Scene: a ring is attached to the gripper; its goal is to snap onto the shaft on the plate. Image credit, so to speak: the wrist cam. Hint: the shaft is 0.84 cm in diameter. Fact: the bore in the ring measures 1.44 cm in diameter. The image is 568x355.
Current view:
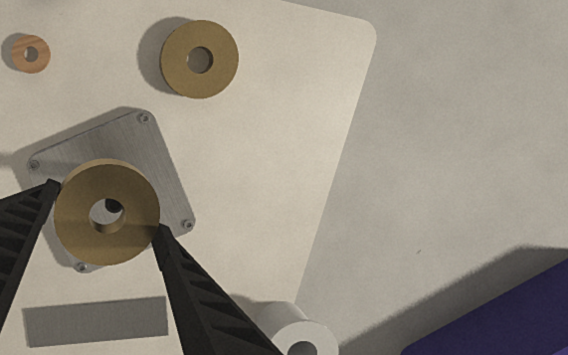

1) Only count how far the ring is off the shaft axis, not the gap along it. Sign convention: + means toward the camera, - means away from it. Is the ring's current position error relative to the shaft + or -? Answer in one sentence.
The error is +.

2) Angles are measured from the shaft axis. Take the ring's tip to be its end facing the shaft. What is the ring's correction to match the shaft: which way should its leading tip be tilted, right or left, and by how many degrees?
Right, 5 degrees

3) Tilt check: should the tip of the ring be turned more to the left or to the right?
right

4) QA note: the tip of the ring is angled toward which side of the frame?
Left

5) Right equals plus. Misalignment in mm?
-3.9 mm

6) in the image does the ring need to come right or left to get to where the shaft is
right

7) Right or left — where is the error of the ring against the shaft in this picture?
Left
